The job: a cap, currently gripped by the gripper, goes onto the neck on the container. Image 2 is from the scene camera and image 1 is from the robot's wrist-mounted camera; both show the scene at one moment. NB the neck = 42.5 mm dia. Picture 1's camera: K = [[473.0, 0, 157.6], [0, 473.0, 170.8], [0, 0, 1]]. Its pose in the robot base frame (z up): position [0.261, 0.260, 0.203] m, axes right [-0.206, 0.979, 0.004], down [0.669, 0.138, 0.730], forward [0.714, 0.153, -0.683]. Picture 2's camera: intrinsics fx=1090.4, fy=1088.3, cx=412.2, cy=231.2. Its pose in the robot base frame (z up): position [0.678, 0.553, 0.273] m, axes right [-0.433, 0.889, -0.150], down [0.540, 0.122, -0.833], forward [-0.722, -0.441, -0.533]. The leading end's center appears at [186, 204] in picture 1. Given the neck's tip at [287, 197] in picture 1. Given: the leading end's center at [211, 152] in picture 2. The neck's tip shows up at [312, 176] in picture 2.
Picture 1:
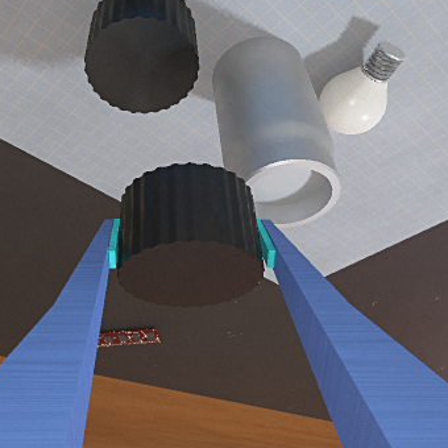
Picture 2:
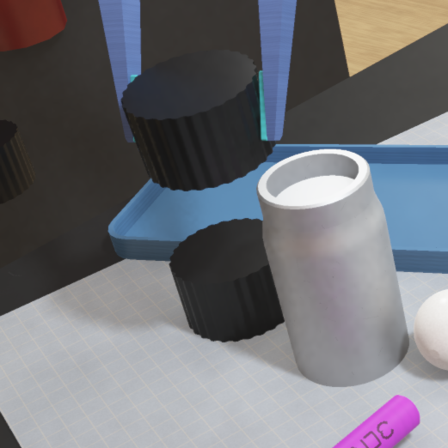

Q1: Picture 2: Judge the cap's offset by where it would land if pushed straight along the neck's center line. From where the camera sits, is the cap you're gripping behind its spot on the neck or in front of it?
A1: Behind

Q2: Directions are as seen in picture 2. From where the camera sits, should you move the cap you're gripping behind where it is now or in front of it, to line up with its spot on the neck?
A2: In front

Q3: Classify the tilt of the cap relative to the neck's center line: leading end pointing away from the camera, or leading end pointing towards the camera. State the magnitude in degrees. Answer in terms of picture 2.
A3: away, 4°

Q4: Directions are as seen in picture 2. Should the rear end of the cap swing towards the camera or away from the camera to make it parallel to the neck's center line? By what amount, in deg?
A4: away, 4°

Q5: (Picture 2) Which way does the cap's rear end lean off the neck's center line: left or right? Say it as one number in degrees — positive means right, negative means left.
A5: -2

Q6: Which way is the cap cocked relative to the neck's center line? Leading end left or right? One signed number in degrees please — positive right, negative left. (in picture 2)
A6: 2
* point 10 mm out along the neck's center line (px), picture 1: [292, 217]
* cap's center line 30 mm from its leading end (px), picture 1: [190, 276]
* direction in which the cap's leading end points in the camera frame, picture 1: [-0.01, -0.78, 0.63]
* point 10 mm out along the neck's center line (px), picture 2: [307, 152]
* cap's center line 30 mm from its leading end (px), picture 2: [189, 84]
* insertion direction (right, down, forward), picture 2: [0.15, 0.83, 0.53]
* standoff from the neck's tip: 7.6 mm
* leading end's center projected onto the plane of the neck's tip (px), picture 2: [216, 169]
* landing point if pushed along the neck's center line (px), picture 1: [185, 189]
